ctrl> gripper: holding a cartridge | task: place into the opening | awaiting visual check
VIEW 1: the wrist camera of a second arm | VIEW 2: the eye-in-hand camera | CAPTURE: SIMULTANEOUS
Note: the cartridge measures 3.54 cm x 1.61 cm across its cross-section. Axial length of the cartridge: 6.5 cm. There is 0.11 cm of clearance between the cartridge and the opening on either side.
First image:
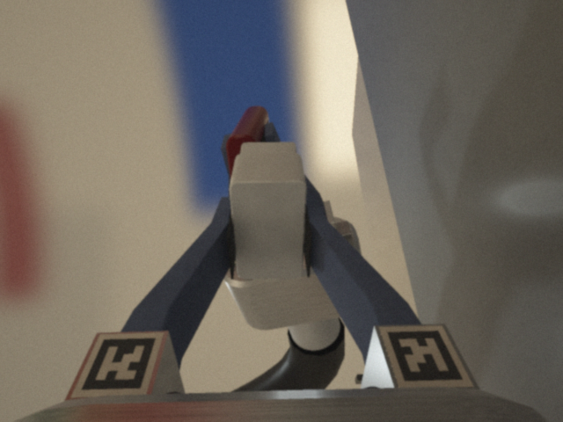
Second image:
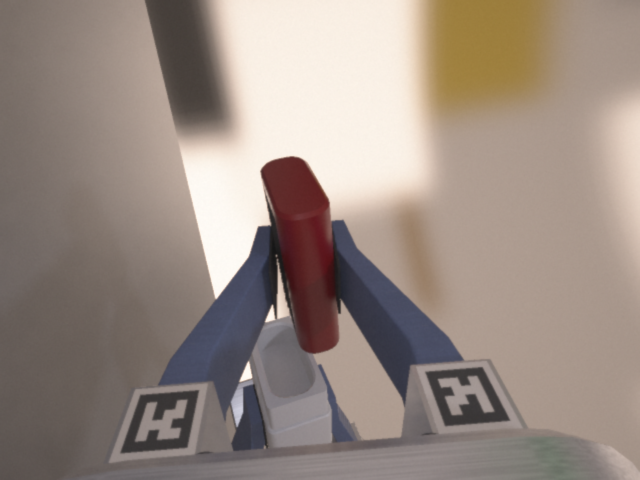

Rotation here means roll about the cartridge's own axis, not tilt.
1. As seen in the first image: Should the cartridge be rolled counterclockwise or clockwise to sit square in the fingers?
counterclockwise
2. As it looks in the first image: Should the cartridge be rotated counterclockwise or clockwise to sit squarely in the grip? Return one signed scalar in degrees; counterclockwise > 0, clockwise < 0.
+12
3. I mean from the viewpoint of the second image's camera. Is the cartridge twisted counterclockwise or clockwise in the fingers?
counterclockwise
